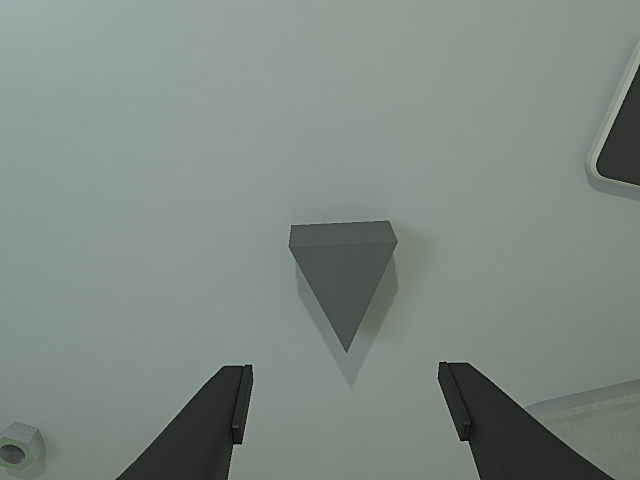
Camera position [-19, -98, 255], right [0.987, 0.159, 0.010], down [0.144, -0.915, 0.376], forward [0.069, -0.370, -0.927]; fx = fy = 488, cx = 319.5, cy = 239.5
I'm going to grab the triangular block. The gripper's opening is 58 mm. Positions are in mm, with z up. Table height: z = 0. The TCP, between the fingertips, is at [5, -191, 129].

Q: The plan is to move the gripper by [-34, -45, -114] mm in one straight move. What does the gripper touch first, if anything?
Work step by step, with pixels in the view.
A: Path of the gripper's tip: [345, 371] to [260, 300]
Height above the table: 129 mm to 15 mm
After 109 mm, a finger hits the triangular block at [326, 301].
Answer: The triangular block
